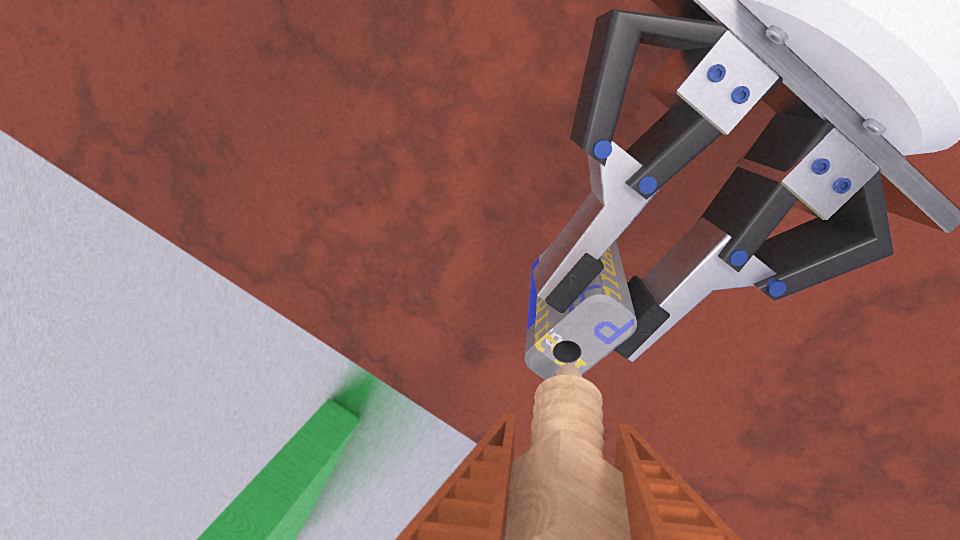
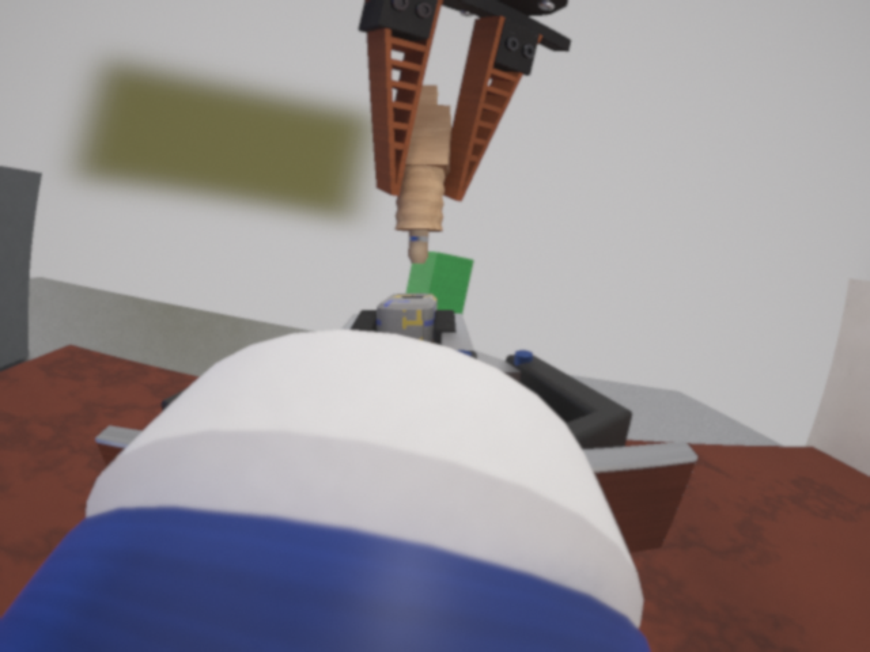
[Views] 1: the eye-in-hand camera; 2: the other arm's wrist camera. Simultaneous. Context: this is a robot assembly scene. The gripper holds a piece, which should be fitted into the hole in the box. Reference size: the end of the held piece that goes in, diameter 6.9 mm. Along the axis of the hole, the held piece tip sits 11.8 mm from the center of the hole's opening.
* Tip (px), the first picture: (569, 369)
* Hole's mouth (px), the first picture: (567, 352)
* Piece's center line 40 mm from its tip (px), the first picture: (564, 503)
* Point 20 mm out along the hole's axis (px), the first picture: (568, 400)
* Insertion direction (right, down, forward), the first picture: [0.13, -0.48, 0.87]
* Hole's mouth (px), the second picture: (412, 297)
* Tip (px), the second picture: (417, 263)
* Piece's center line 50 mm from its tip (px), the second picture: (422, 123)
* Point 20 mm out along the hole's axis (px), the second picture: (412, 239)
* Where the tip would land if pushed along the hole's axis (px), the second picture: (417, 297)
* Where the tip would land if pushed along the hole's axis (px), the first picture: (568, 343)
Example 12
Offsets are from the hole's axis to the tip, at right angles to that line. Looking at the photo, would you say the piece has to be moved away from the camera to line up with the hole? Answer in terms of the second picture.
Yes
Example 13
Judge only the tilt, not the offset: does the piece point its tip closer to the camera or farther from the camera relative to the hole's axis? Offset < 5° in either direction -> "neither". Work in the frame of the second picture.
neither
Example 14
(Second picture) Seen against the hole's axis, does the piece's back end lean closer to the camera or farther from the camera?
Farther
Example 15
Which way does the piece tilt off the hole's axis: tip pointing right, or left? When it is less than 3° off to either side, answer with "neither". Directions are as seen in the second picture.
neither
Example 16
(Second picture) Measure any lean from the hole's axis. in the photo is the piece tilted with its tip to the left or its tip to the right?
left
